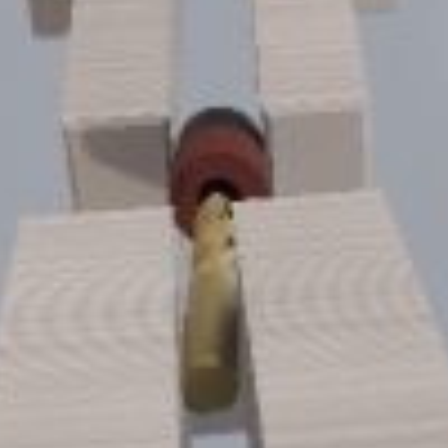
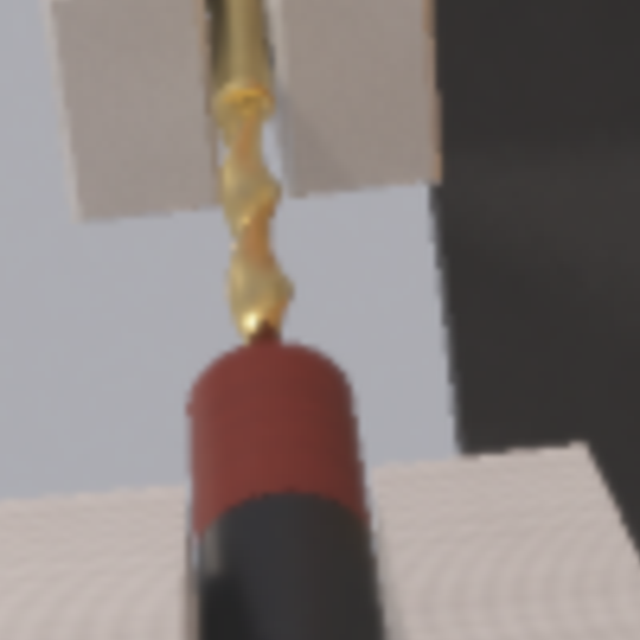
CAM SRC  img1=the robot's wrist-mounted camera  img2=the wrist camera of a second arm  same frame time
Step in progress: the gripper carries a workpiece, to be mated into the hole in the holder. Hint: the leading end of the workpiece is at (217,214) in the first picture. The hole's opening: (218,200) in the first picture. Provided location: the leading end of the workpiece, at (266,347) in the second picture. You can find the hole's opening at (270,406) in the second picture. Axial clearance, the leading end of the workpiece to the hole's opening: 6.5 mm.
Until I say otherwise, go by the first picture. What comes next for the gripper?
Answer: It's lined up and straight, so slide it straight in.
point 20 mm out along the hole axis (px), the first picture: (217,245)
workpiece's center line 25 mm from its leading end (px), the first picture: (214,277)
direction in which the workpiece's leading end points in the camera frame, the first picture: [0.09, -0.14, 0.99]
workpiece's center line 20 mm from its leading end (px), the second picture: (251,187)
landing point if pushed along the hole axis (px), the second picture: (272,406)
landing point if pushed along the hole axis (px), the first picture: (217,200)
